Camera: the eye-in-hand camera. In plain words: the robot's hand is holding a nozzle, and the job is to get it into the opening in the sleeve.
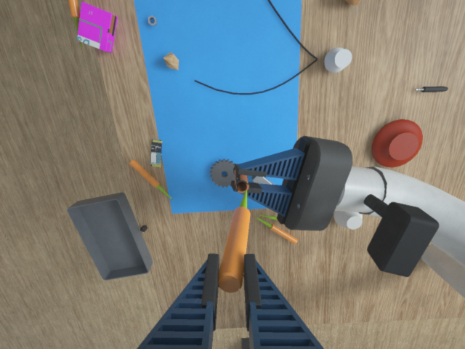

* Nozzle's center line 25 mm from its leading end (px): (244, 202)
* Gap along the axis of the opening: 5.4 mm
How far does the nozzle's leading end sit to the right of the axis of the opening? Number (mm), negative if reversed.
+3.7
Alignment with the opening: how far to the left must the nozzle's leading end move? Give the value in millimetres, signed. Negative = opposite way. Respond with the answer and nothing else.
+3.7
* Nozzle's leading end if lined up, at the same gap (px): (242, 189)
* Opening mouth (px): (241, 186)
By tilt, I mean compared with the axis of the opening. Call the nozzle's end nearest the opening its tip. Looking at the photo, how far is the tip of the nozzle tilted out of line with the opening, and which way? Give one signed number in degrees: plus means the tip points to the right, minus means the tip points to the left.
7°
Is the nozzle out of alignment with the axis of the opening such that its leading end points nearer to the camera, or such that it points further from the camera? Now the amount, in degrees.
1° further
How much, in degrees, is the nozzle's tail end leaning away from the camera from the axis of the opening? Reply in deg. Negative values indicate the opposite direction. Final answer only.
-1
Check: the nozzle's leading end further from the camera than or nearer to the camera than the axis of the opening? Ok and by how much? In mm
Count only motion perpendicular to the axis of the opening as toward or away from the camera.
2.2 mm further
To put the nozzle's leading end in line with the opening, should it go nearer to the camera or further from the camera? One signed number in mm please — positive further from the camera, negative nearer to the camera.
-2.2
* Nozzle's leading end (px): (246, 190)
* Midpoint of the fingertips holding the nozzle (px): (231, 265)
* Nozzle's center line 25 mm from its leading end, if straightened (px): (247, 203)
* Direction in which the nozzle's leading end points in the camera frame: [0.14, -0.34, 0.93]
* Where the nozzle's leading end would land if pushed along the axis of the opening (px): (245, 188)
